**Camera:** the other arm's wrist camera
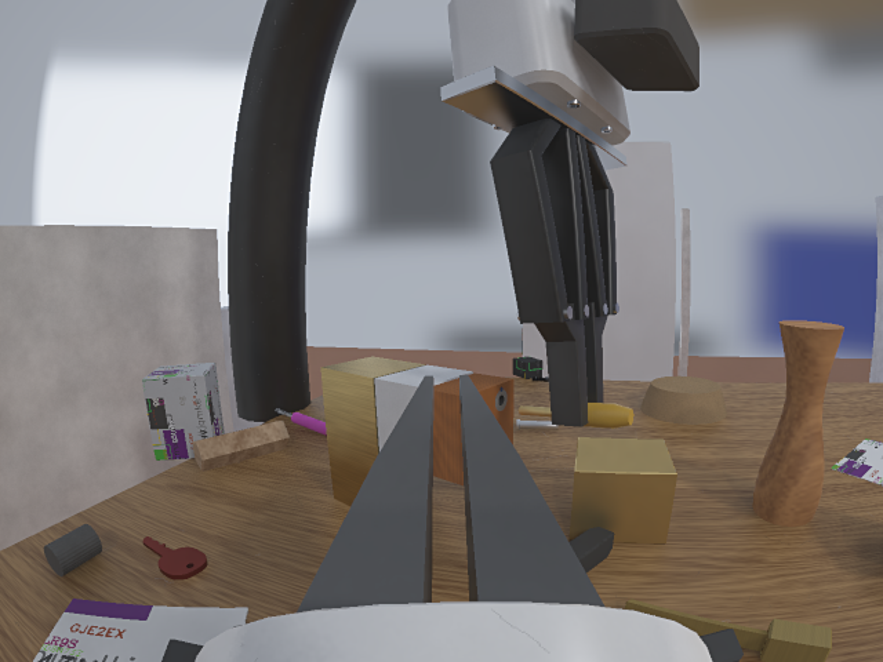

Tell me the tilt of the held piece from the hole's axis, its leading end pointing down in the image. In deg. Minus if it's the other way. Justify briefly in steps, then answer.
Leading end at [520, 410]
50 mm back along its center line: [628, 416]
If it were straight, that would be at [628, 428]
The difference has a component of 11.7 px up in the image
At about 2.57 px/mm, that's 11.7 / 2.57 = 4.6 mm
Its tail end leans asin(4.6 / 50) = 5° that way, so its leading end points down in the image
So: 5
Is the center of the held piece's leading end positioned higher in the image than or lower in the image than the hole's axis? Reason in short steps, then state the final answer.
Leading end at [520, 410], hole at [501, 400]
Gap along the axis ≈ 9.8 mm
Pushed straight in, it lands at [501, 406]
Its miss has a component of 6.3 px down in the image
Scale that way ≈ 2.22 px/mm
Offset = 6.3 / 2.22 = 2.8 mm
So: lower
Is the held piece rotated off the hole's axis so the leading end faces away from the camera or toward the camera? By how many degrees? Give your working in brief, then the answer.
If it were straight, the held piece would be seen about 61° from end-on
It's seen about 59° from end-on
Its tail end leans 61 - 59 = 2° toward the camera, so its leading end points away from the camera
So: away, 2°
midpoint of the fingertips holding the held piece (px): [578, 419]
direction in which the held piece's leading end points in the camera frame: [-0.77, 0.02, 0.64]
